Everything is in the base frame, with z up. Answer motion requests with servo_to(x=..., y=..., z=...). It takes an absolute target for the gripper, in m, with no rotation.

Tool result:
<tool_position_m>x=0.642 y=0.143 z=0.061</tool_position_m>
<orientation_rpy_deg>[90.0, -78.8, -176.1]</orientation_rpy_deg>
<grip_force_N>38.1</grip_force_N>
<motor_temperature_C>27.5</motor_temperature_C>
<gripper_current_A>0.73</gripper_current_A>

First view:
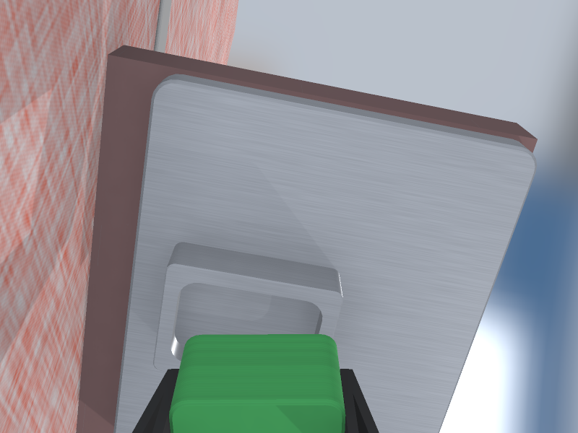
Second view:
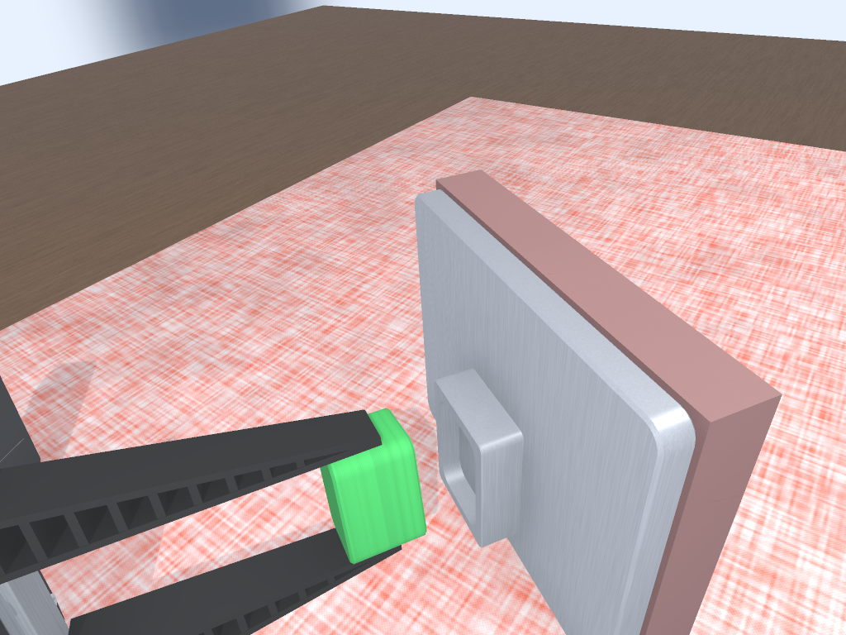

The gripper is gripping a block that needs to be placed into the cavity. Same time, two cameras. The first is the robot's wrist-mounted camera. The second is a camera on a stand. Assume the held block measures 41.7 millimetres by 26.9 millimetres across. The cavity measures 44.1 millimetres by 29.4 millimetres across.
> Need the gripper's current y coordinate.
0.143
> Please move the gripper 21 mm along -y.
servo_to(x=0.642, y=0.122, z=0.061)
